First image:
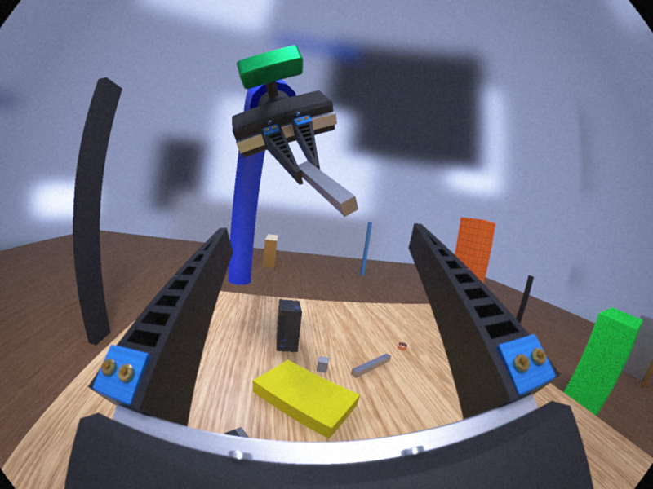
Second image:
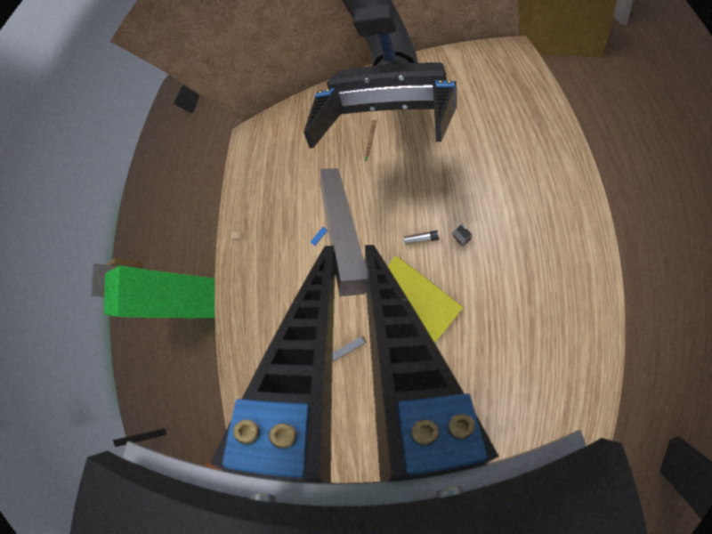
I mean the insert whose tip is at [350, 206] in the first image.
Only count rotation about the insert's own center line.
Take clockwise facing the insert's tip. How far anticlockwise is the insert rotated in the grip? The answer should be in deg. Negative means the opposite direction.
6

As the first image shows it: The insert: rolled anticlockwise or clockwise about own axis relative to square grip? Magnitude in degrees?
6 deg anticlockwise

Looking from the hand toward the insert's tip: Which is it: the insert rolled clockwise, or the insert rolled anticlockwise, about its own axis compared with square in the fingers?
Clockwise
